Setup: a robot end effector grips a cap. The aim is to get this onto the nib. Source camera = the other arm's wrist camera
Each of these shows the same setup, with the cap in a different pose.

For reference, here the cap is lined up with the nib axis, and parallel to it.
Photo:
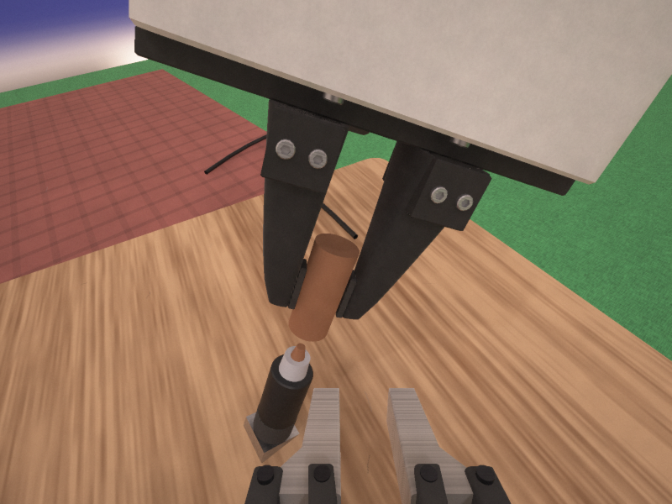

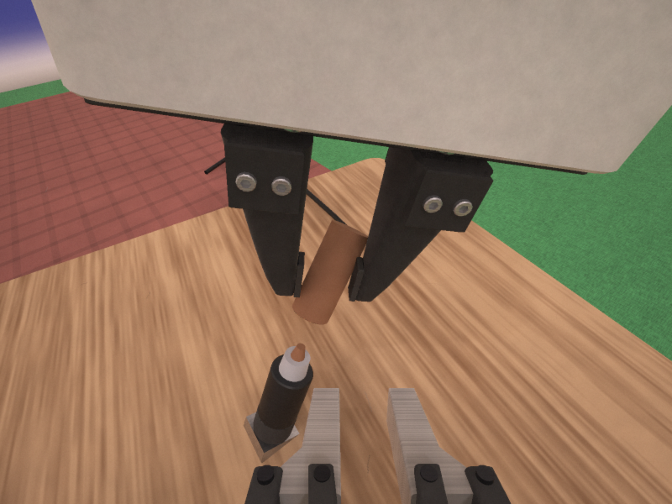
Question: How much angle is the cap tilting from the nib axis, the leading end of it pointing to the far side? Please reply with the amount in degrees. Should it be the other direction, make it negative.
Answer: -17

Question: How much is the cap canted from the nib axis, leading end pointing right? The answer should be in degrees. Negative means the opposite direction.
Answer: -6

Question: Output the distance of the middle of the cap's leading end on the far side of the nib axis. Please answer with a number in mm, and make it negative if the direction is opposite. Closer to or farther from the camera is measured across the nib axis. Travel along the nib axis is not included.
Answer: 4.6

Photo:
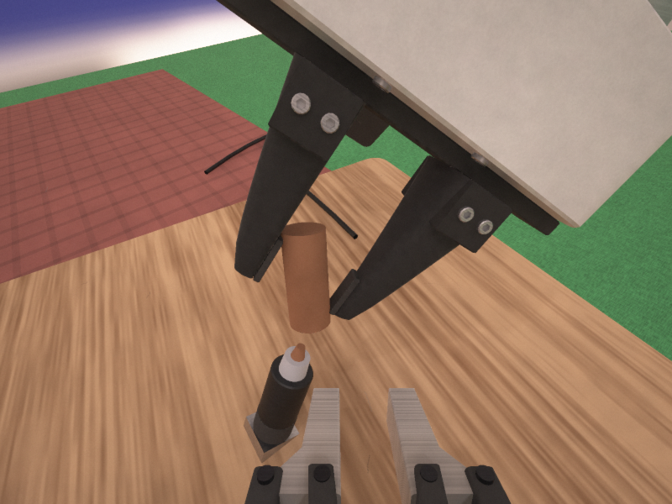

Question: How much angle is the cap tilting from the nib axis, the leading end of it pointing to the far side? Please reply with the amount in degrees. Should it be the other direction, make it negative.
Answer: -3

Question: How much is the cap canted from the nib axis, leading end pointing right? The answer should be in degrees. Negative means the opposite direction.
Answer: 21

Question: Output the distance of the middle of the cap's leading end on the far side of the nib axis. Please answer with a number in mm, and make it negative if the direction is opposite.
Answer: 0.0

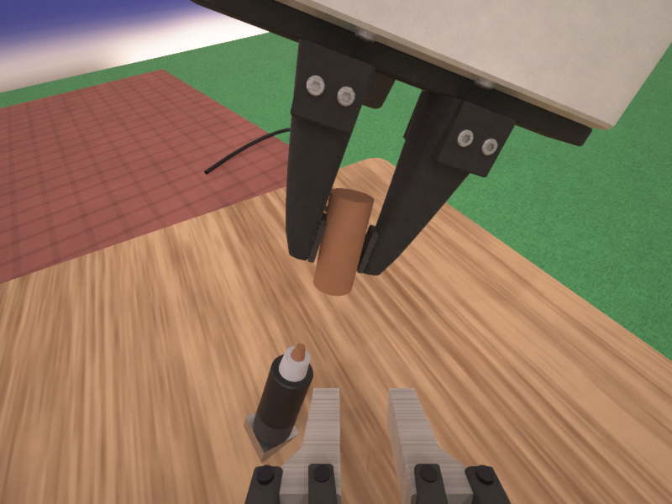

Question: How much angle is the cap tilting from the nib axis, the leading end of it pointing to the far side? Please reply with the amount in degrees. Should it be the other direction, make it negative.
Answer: -1

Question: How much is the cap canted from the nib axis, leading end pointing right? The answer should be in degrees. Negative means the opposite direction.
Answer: 7

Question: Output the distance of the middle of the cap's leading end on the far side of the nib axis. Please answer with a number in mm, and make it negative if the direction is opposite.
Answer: 11.8

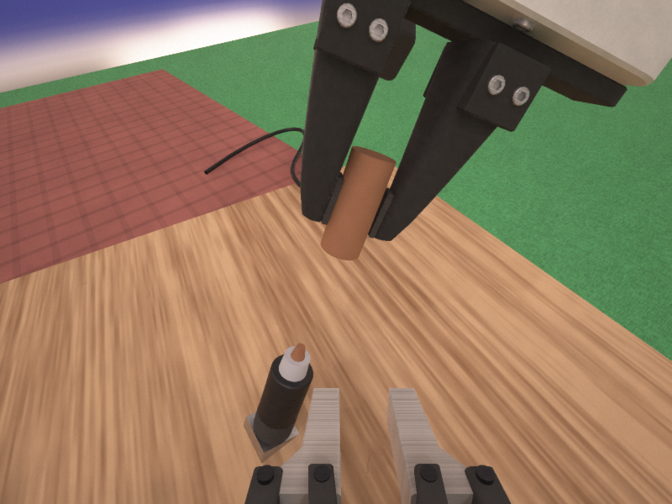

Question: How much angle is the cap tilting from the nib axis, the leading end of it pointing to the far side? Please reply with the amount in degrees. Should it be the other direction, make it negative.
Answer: -1

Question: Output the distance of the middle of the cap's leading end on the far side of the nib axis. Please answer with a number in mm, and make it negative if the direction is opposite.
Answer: 13.7

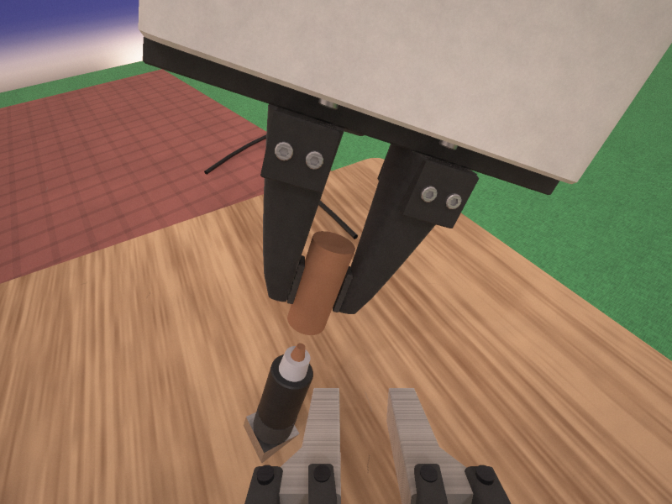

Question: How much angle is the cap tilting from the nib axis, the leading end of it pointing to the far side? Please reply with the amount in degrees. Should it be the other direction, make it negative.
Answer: 0

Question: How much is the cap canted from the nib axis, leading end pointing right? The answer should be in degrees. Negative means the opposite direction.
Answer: 0

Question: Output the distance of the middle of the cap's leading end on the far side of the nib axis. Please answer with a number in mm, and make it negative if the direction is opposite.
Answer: 4.8

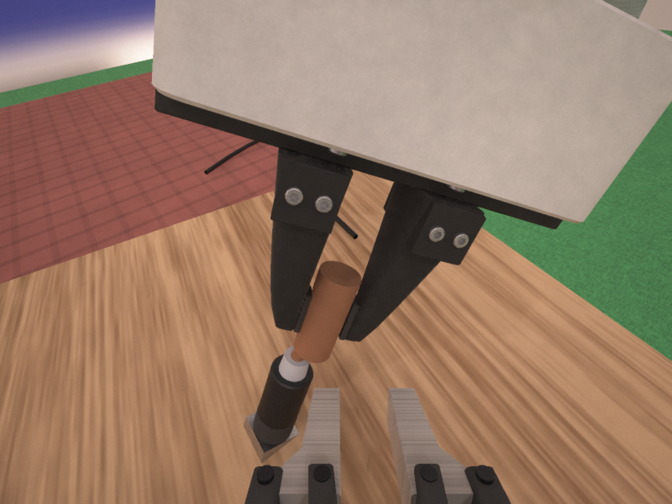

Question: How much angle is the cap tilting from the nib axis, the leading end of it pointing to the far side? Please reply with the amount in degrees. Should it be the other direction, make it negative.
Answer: 0

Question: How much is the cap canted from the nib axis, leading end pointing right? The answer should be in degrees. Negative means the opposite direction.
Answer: 0

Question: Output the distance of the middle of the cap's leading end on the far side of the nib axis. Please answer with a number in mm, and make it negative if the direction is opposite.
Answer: 1.3

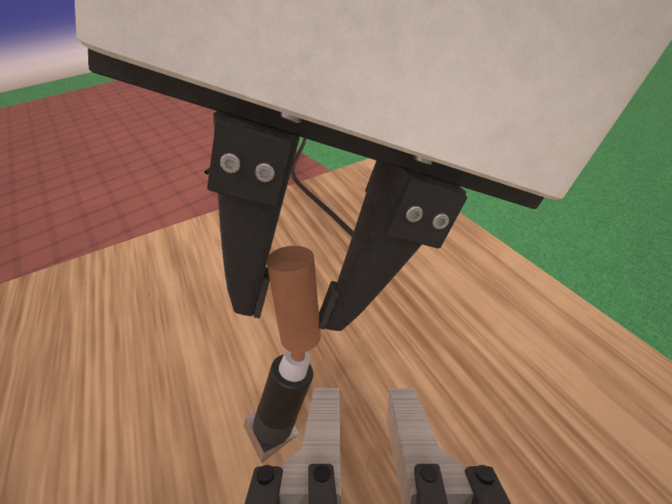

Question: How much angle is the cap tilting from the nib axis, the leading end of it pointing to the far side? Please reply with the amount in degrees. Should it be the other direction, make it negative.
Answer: 7

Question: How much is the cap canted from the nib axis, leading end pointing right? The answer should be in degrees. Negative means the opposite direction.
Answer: 19

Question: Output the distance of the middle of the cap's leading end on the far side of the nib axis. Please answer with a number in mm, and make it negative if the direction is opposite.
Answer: -1.1
